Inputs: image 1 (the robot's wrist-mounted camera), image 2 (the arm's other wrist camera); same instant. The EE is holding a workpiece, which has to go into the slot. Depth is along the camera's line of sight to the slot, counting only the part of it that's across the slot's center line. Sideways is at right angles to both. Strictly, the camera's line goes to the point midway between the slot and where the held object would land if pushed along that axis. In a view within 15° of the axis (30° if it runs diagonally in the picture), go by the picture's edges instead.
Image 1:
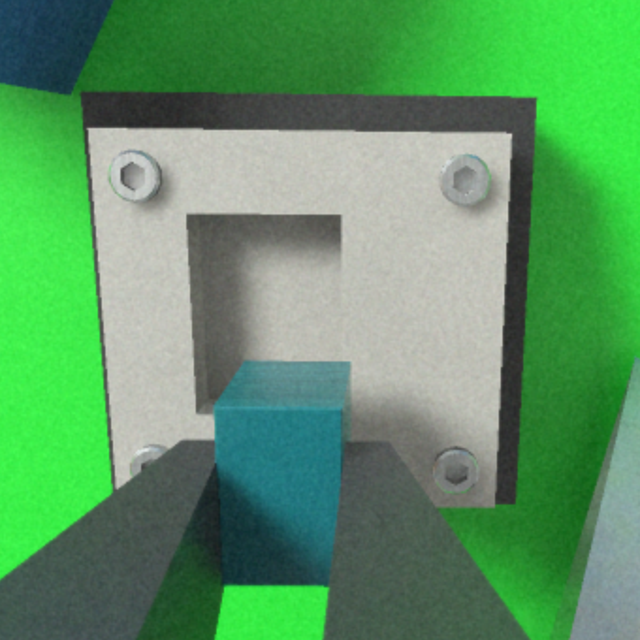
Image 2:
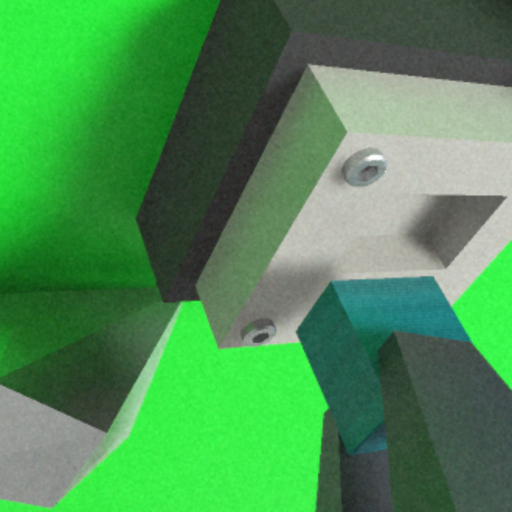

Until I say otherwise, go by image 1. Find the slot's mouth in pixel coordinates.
(266, 317)
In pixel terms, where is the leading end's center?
(299, 437)
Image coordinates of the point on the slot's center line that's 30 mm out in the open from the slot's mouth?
(227, 371)
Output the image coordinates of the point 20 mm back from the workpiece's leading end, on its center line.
(281, 496)
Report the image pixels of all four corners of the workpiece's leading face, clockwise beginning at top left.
(245, 360), (351, 361), (351, 512), (250, 511)
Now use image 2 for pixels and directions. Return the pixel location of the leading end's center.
(363, 302)
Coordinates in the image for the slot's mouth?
(417, 235)
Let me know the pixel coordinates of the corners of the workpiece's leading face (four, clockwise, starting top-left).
(330, 279), (432, 275), (393, 322), (294, 329)
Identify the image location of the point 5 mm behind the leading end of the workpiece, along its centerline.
(377, 329)
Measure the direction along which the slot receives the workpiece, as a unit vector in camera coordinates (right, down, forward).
[-0.31, -0.76, 0.57]
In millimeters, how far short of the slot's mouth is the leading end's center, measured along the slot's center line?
9.4 mm
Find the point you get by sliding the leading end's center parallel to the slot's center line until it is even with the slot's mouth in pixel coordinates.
(339, 255)
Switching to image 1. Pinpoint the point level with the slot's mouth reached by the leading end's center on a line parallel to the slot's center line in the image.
(306, 416)
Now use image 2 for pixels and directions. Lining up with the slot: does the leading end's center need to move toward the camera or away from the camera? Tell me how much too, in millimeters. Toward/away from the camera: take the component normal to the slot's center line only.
Away, 6.0 mm
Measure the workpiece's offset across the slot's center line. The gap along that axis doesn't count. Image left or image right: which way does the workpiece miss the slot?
Image left
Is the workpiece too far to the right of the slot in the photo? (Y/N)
N
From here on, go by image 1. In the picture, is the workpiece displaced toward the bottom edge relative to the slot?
Yes
